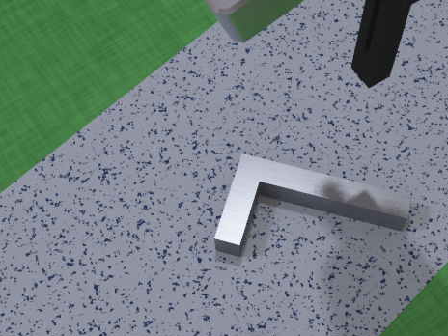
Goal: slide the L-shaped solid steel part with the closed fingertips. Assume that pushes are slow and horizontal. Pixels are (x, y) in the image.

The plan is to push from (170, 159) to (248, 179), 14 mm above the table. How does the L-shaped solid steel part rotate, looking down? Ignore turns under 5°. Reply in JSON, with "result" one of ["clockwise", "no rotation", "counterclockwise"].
{"result": "no rotation"}
